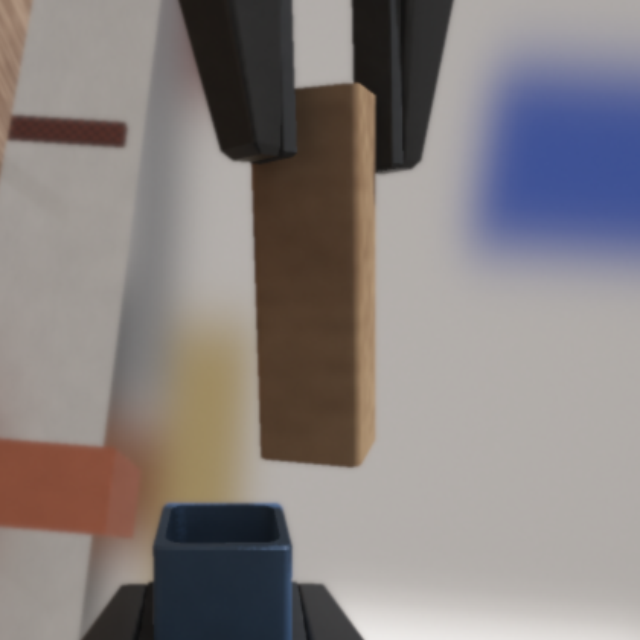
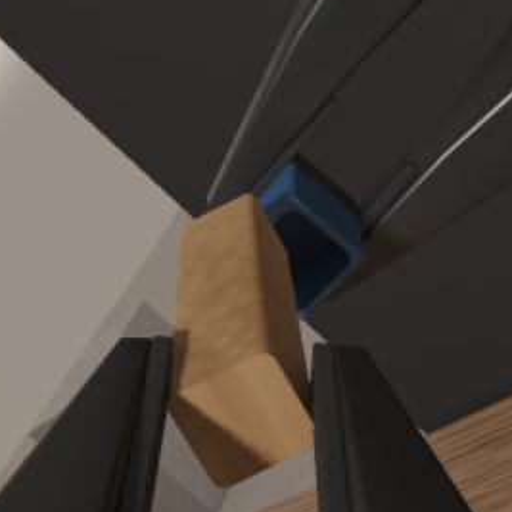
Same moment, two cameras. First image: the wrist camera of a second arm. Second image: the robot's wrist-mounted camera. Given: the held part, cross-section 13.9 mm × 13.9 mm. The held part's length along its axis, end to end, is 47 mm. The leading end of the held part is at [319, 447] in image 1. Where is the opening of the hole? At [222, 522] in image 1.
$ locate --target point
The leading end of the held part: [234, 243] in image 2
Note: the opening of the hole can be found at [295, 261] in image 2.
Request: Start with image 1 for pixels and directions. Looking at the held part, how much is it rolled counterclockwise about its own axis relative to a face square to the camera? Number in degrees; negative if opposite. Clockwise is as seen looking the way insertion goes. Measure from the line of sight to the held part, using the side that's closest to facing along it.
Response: -14.2

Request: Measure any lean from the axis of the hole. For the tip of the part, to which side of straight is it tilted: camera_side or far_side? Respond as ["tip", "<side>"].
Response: ["tip", "far_side"]

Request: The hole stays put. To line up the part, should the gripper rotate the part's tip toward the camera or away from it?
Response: Rotate the tip 4.8° toward the camera.

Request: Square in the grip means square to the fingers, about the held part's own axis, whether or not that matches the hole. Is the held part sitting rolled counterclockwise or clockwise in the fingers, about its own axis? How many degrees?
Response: 30.2 degrees counterclockwise

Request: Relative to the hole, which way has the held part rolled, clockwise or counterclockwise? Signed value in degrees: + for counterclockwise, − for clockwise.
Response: -21.5

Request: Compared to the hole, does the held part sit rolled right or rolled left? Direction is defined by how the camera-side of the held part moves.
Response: left

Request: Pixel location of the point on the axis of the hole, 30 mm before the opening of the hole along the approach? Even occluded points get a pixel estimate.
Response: [222, 312]

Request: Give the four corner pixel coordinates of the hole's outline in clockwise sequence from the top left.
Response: [172, 504], [273, 504], [281, 542], [163, 542]

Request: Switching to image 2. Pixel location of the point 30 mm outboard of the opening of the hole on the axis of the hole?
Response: [295, 359]

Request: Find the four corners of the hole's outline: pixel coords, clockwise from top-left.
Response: [291, 205], [356, 258], [298, 315], [234, 264]

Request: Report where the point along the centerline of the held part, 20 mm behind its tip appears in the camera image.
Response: [237, 303]

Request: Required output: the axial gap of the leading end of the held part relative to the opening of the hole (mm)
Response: 11.0

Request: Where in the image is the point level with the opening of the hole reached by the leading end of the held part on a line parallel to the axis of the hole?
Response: [238, 214]

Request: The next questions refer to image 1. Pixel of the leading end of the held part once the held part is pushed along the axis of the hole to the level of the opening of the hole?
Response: [318, 522]

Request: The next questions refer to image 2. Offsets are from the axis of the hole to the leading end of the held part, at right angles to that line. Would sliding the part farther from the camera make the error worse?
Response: No

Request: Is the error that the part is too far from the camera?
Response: No
